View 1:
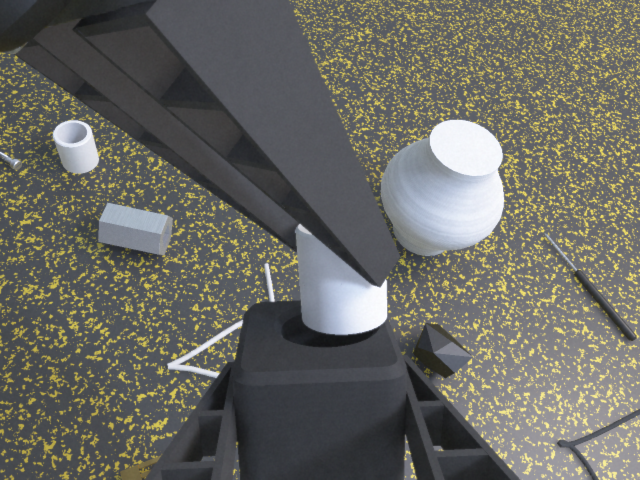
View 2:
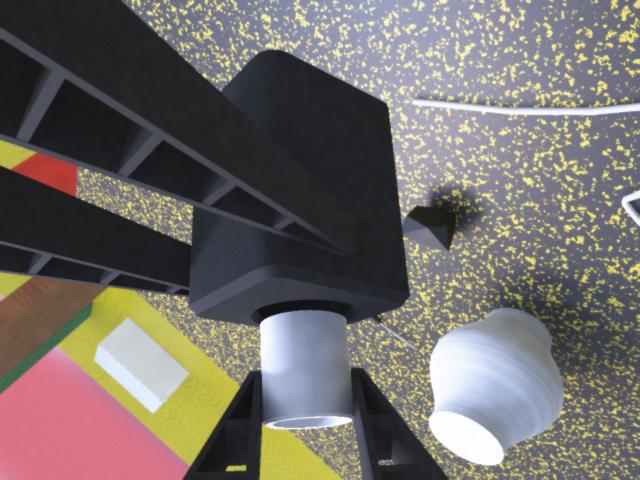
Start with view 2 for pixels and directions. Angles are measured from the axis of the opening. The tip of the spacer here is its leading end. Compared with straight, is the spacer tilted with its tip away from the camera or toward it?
It's tilted with its tip away from the camera.

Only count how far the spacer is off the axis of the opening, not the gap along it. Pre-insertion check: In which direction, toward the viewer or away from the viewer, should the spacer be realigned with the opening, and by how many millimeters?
Toward the viewer, 6.8 mm

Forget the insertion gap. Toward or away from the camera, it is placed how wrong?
Too far away from the camera

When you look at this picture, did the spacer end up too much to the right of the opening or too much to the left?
left

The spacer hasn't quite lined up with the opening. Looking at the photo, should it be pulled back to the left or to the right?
It should be pulled back to the right.
